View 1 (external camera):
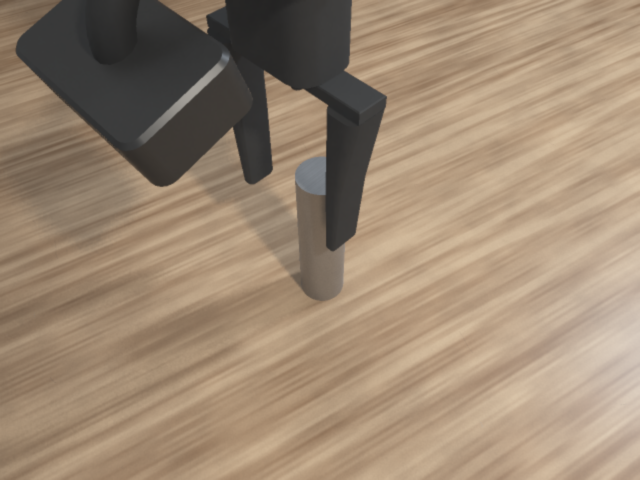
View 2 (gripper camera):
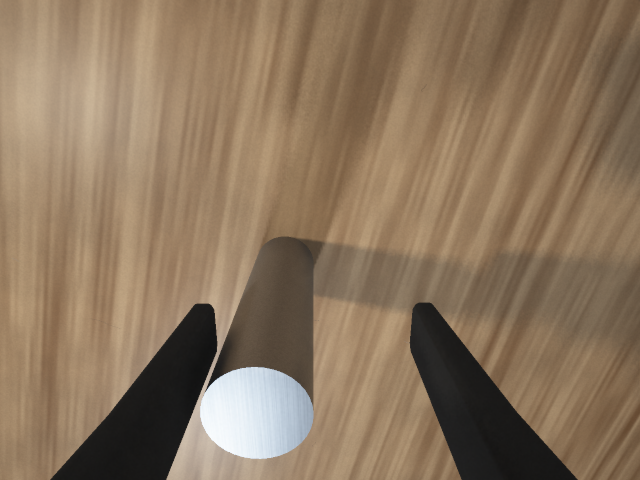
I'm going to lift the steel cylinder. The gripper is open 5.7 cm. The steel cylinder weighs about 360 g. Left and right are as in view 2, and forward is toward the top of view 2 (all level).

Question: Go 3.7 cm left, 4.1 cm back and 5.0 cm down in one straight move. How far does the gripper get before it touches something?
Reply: All the way
